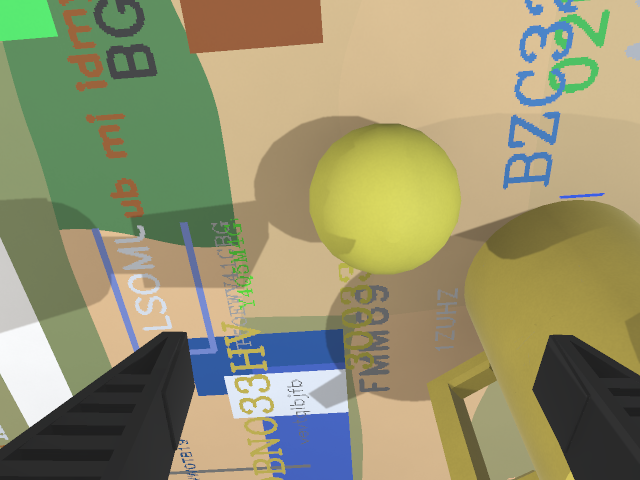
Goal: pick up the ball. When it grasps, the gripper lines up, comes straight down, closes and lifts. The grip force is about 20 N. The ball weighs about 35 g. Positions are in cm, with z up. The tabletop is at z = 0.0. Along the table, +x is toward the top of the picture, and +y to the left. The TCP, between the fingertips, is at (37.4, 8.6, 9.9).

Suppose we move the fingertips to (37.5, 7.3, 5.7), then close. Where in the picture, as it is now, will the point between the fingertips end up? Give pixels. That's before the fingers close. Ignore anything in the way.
(400, 245)

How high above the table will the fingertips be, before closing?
5.7 cm

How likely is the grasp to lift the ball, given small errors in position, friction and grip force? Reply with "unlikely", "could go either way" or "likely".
unlikely
